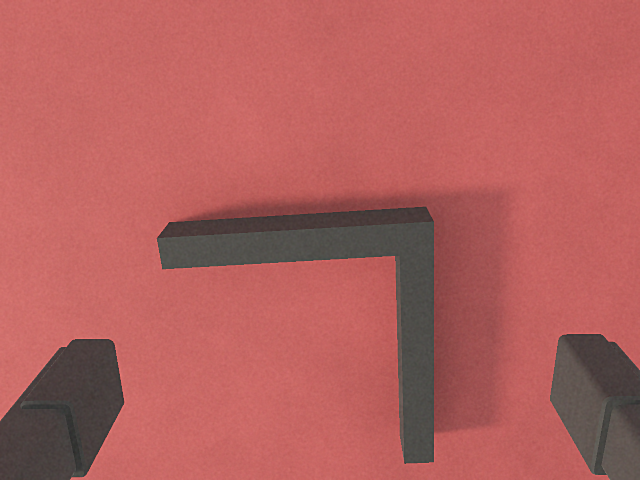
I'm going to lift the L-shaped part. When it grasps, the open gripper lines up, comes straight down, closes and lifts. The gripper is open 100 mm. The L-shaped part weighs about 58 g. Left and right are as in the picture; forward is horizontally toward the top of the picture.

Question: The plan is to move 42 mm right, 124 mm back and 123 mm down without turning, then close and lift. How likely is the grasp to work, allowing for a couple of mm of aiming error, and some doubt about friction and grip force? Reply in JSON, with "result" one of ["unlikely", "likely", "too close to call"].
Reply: {"result": "likely"}

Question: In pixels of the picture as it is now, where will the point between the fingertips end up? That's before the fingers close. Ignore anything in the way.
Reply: [414, 443]

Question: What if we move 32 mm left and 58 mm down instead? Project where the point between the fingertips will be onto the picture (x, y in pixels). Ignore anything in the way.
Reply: [234, 269]

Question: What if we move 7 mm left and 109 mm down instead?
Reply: [316, 218]

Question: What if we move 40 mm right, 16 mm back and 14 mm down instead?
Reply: [487, 394]

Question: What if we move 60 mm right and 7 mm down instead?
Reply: [583, 355]

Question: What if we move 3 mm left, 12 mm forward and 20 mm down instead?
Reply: [324, 285]

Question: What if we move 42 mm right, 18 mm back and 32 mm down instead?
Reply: [476, 362]

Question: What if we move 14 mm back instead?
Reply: [334, 419]
